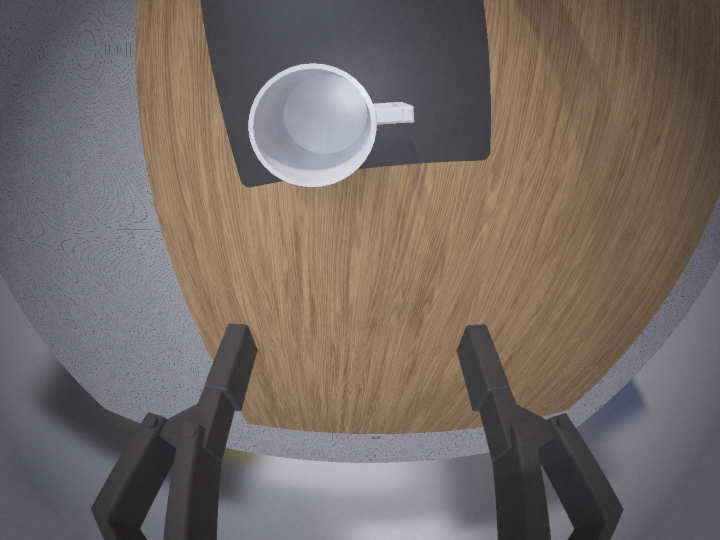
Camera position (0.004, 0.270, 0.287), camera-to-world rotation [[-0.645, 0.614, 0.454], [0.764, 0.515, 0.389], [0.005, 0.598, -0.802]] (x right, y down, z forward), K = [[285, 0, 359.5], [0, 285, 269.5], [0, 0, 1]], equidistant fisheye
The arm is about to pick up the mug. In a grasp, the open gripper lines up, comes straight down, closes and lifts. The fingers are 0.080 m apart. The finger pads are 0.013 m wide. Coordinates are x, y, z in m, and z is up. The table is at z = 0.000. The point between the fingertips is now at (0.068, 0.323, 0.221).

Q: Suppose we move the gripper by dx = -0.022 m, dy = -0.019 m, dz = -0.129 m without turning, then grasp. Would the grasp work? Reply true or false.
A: false

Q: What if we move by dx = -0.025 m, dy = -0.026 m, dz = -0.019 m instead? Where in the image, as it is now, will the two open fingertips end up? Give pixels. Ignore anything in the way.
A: (237, 231) and (458, 231)

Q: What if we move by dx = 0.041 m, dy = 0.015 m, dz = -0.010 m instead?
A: (252, 371) and (407, 375)

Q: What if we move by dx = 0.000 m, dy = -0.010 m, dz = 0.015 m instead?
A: (219, 358) and (455, 362)

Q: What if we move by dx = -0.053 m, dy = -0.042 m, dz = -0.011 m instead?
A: (225, 148) and (499, 150)

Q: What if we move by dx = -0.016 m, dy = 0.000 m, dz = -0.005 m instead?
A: (274, 307) and (489, 306)

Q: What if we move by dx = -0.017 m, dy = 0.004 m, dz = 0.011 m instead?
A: (277, 345) and (510, 340)

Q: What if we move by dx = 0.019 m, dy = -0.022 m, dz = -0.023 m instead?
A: (211, 297) and (383, 301)

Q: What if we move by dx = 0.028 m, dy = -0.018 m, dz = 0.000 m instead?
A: (194, 347) and (376, 357)
